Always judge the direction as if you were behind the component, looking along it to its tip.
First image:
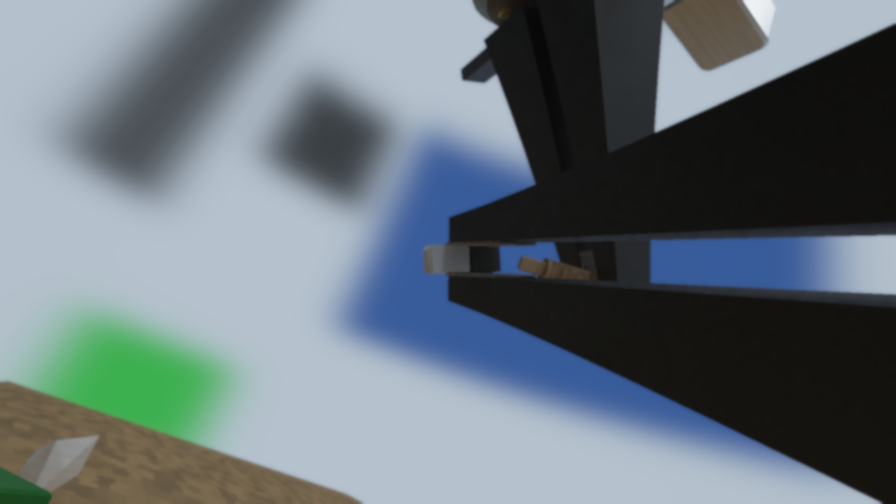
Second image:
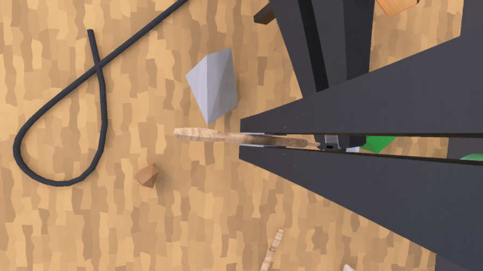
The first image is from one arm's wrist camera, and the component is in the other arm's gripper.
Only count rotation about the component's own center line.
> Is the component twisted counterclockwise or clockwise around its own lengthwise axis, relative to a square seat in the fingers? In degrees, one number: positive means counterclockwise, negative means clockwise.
20
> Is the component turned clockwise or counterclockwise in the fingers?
Counterclockwise
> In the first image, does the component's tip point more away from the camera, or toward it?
Toward
